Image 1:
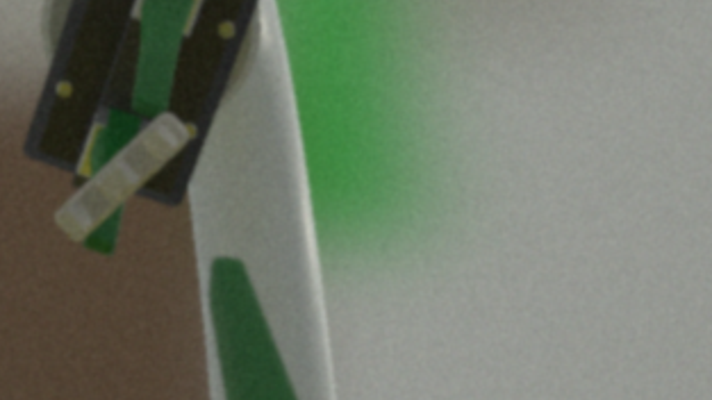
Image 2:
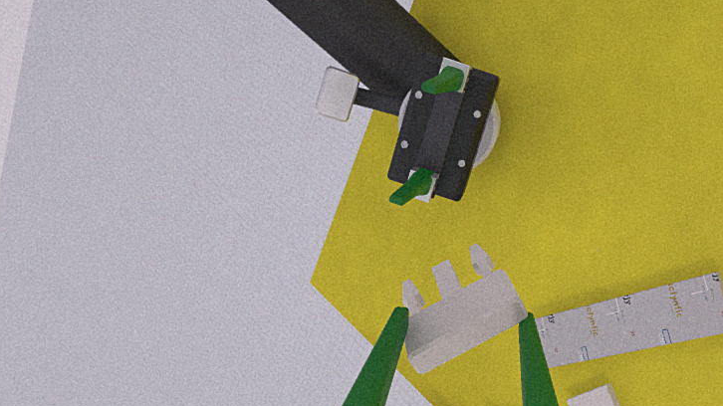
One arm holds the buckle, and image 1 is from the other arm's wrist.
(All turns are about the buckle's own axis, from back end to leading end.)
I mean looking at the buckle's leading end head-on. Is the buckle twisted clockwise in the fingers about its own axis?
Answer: yes
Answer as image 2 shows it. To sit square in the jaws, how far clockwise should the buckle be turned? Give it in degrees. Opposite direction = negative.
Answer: 26.5
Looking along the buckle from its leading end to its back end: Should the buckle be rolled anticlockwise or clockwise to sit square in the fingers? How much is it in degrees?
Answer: anticlockwise, 26.5°
